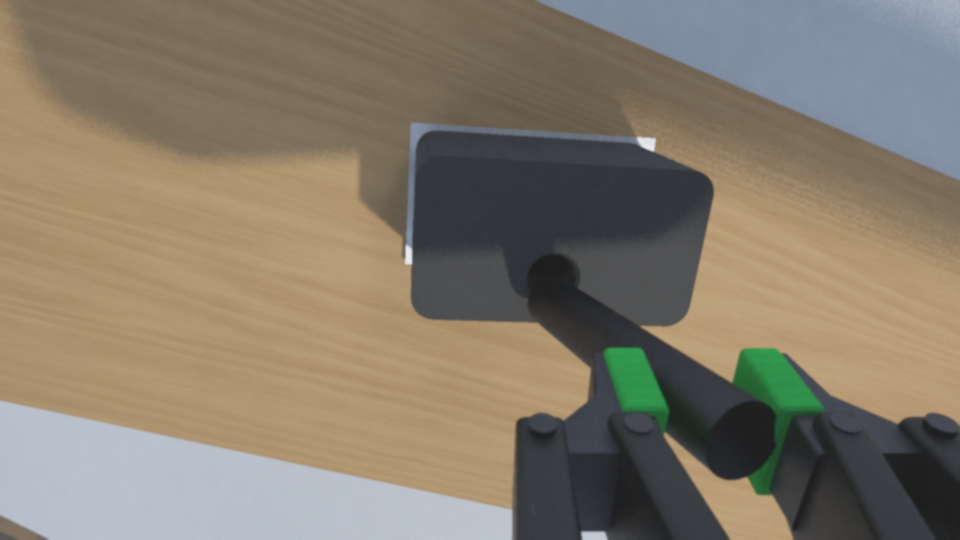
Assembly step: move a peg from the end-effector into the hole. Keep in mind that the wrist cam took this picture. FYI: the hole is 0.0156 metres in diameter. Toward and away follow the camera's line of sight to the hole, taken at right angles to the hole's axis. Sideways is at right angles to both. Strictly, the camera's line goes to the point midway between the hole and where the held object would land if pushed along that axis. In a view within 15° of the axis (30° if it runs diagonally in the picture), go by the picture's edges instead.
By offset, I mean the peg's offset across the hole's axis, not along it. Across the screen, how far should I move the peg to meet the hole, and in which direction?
3.6 mm to the right
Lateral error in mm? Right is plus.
-3.6 mm
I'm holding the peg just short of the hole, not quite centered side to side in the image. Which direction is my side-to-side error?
Leftward.
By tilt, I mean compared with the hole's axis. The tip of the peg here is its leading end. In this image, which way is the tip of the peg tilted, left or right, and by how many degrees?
Left, 12.5 degrees
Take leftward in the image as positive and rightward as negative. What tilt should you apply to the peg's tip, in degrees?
-12.5°
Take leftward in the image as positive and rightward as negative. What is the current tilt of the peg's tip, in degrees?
12.5°
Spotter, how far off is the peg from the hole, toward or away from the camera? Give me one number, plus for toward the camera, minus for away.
-1.3 mm
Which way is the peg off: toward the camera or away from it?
Away from the camera, 1.3 mm.
